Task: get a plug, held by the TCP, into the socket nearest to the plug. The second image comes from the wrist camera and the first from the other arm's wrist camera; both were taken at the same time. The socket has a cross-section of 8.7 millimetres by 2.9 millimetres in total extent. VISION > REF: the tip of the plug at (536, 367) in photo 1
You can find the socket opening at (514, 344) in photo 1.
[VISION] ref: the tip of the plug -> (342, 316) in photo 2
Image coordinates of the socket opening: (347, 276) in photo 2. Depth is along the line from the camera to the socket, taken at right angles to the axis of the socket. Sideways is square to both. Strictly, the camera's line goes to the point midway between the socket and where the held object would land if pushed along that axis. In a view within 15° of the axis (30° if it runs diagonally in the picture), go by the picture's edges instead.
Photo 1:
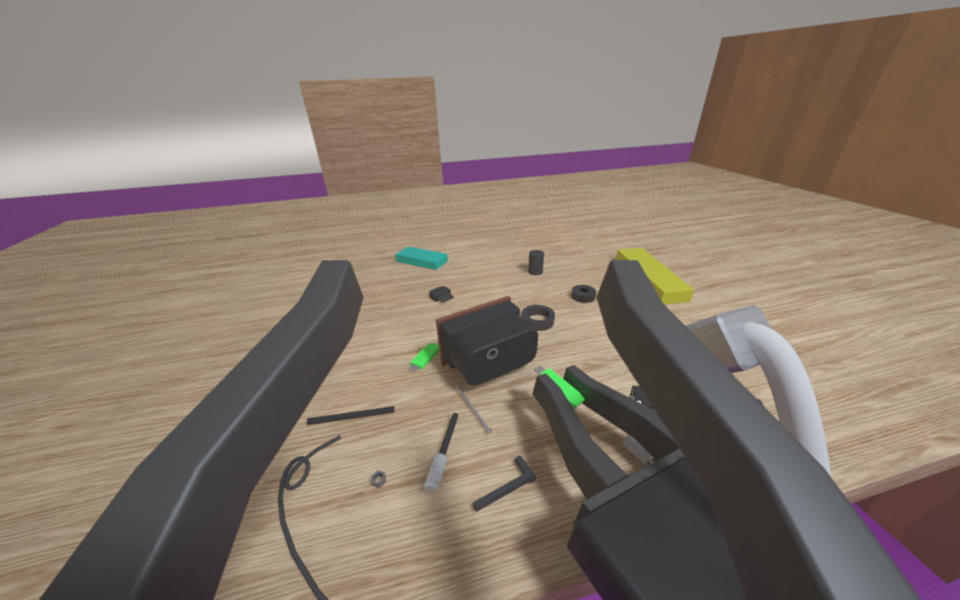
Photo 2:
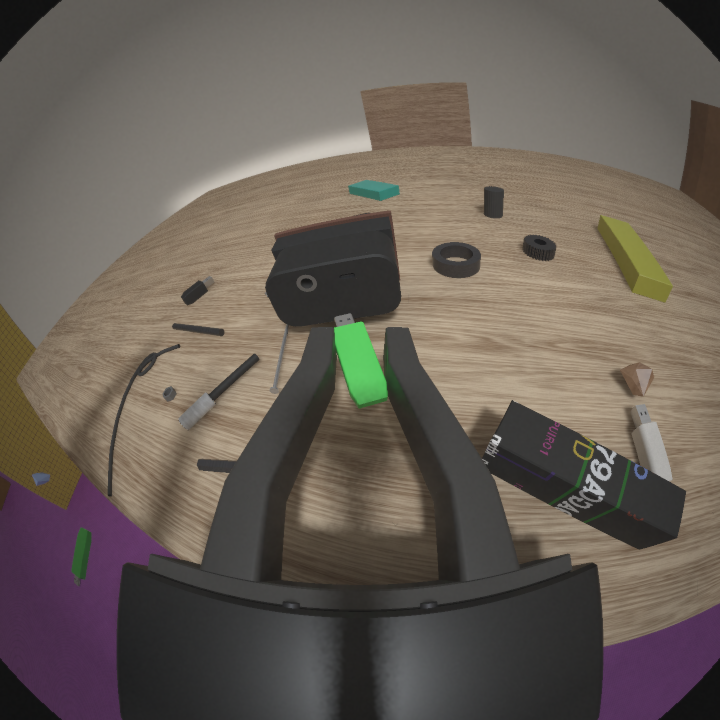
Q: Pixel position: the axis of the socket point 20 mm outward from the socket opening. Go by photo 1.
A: (527, 357)
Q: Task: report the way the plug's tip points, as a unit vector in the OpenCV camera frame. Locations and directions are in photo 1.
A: [-0.68, -0.56, 0.47]
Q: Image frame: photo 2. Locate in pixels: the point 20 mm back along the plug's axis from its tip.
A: (355, 352)
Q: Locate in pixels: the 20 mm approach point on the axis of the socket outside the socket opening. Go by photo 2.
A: (345, 297)
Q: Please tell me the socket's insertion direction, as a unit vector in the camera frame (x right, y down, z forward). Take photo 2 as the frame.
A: [0.00, -0.75, 0.66]
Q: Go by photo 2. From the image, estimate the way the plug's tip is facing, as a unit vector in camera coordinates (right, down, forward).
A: [-0.29, -0.83, 0.47]
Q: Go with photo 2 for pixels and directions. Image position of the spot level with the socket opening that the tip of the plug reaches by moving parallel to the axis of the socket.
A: (345, 275)
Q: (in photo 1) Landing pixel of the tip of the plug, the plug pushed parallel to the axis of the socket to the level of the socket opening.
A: (513, 344)
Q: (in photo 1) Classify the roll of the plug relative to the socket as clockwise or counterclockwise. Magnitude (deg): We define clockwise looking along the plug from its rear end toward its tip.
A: 11 degrees clockwise
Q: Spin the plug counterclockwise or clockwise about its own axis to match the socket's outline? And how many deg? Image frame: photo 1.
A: 11 degrees counterclockwise
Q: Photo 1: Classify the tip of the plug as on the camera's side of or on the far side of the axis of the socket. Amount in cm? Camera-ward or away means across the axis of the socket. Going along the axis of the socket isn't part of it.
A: 0.08 cm to the camera's side
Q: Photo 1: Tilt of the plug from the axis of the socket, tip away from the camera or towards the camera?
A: Towards
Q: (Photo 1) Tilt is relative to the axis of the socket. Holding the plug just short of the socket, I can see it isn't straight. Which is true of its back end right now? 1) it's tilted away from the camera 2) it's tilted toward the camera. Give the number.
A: 1
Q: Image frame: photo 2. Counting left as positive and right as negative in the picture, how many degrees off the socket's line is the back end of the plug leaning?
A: -18°
